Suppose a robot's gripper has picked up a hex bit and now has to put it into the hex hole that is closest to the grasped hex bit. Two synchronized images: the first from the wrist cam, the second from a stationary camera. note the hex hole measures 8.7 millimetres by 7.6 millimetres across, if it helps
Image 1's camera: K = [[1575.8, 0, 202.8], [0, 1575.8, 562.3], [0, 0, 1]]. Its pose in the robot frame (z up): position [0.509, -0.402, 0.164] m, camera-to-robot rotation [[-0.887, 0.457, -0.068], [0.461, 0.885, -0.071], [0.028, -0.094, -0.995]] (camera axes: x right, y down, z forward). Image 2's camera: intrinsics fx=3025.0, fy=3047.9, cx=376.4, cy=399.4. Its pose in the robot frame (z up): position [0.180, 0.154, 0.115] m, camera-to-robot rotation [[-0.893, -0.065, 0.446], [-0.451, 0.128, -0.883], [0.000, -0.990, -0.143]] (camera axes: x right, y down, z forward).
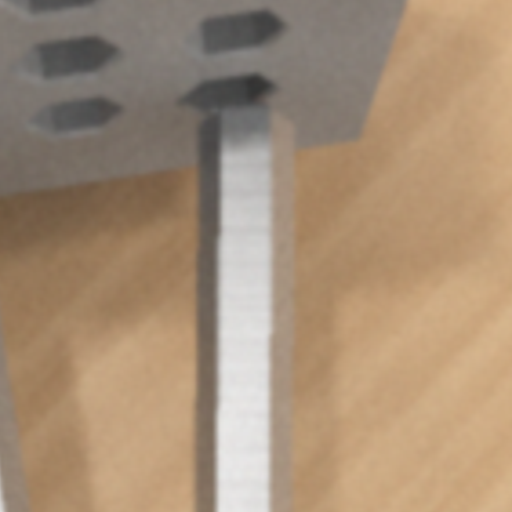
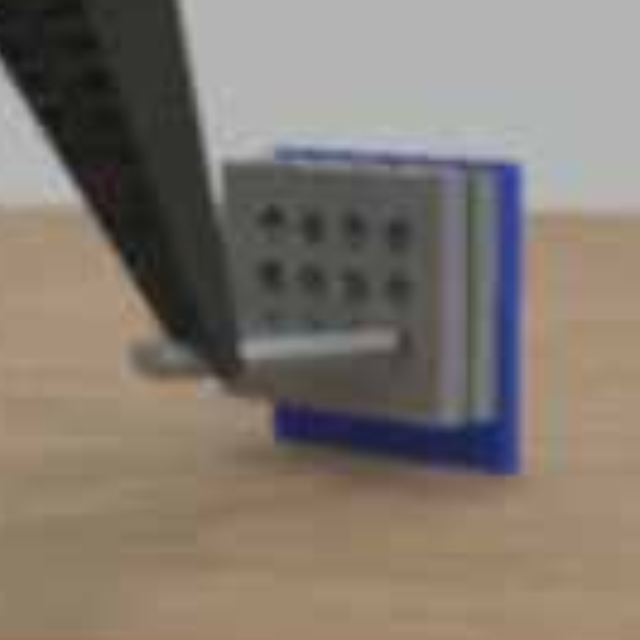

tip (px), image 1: [246, 118]
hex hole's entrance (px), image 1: [227, 95]
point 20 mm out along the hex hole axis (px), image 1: [266, 315]
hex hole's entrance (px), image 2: [396, 346]
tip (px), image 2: [392, 345]
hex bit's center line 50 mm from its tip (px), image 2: [201, 360]
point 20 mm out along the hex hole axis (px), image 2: [332, 354]
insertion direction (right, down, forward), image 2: [0.70, -0.10, 0.70]
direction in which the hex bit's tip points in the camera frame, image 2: [0.82, -0.07, 0.57]
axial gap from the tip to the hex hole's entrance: 2.4 mm
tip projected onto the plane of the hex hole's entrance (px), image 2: [400, 344]
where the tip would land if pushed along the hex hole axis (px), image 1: [241, 91]

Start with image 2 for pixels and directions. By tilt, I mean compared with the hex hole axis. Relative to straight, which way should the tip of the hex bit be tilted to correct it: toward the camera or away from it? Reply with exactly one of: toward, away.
away

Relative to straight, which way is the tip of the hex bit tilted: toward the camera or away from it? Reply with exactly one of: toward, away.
toward

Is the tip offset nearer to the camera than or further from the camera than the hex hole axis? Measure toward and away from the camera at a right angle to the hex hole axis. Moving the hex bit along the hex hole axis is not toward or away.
nearer

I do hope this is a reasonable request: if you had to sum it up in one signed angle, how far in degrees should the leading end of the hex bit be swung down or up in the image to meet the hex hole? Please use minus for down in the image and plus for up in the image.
+2°

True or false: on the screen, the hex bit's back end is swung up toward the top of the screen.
True

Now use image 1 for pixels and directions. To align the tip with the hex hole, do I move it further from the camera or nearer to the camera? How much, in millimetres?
further, 0.3 mm

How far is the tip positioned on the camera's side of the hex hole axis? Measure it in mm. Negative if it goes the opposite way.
0.3
